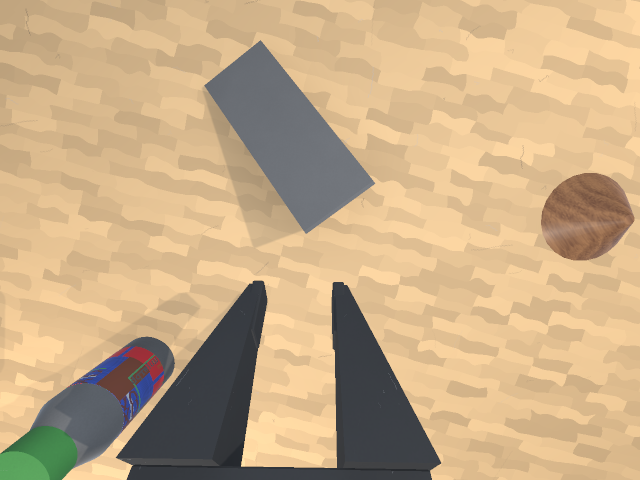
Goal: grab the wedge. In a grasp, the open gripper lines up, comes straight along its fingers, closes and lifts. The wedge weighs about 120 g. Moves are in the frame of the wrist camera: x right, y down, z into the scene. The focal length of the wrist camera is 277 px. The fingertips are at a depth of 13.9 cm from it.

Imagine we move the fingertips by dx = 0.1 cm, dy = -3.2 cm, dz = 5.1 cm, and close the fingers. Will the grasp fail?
Yes.

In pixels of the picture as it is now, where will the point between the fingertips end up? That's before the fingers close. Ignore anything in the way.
[305, 230]
